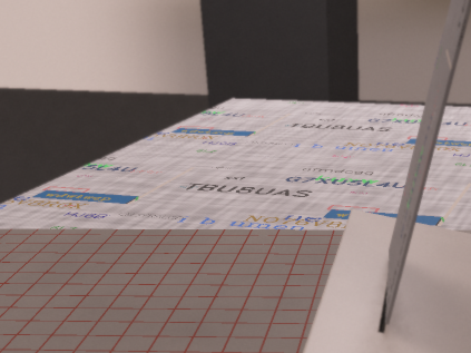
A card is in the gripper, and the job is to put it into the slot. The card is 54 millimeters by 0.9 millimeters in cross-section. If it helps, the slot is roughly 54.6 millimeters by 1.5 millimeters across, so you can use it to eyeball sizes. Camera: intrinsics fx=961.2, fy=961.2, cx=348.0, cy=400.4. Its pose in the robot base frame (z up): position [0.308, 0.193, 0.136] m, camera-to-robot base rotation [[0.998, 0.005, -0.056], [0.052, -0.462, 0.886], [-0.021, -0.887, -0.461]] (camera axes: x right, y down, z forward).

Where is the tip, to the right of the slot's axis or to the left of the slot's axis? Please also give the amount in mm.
left, 0.4 mm
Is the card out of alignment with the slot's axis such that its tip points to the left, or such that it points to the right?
left
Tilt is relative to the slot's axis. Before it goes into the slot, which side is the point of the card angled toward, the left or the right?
It's angled toward the left.
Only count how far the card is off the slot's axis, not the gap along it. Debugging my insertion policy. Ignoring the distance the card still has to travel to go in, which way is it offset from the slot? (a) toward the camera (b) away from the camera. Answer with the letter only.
b
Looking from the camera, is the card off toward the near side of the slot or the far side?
Far side
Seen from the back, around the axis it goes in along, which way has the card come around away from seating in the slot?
Counterclockwise
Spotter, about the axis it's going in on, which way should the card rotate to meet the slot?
Clockwise
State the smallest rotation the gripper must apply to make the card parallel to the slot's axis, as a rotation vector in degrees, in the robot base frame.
[0, -2, 0]
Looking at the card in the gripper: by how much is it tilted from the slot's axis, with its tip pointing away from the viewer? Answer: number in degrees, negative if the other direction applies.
0
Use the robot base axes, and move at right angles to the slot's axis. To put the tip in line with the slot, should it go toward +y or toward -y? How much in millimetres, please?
-y, 1.9 mm
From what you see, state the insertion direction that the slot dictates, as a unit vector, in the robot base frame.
[-0.20, 0.01, -0.98]
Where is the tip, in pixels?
(388, 283)
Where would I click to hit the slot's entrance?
(388, 291)
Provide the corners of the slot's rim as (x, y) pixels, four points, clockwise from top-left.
(391, 257), (396, 258), (384, 331), (378, 330)
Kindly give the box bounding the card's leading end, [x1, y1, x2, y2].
[385, 251, 391, 323]
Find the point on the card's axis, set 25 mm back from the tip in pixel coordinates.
(411, 193)
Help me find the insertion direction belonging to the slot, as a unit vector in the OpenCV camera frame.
[-0.18, 0.86, 0.47]
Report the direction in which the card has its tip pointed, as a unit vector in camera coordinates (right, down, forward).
[-0.21, 0.86, 0.47]
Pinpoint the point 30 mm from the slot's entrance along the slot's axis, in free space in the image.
(412, 180)
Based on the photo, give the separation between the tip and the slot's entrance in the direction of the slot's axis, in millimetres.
1.3 mm
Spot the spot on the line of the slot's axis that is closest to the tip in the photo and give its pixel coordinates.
(389, 286)
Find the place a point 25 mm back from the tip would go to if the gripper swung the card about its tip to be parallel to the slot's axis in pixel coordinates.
(408, 192)
